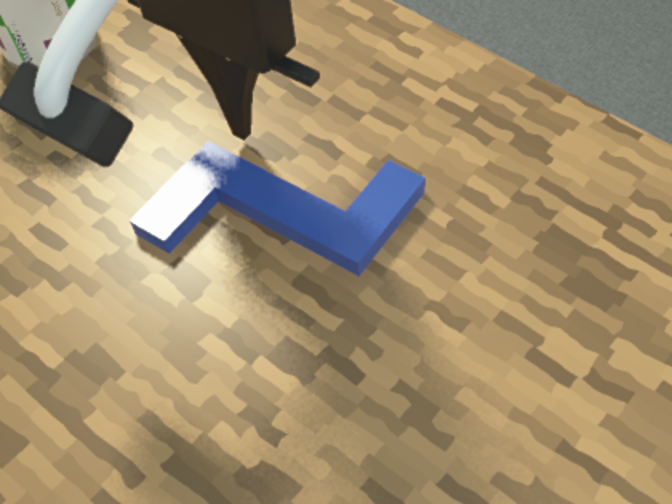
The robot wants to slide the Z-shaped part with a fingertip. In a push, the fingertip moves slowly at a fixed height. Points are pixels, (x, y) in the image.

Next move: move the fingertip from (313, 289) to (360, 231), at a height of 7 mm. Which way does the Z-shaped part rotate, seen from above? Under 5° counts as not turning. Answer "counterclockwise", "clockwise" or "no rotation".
counterclockwise
